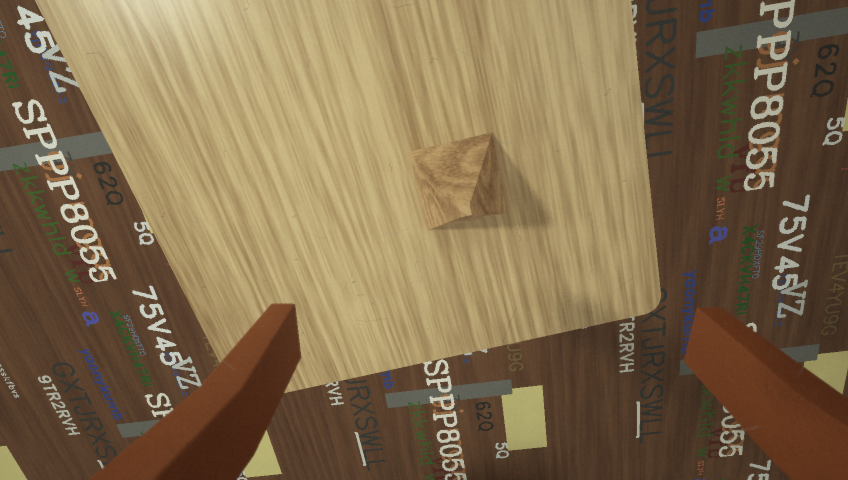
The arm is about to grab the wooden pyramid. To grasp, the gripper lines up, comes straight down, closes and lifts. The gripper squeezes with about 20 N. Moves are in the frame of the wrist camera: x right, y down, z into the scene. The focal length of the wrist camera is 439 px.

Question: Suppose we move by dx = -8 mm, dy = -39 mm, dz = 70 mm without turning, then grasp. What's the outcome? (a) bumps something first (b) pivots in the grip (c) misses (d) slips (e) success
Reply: e
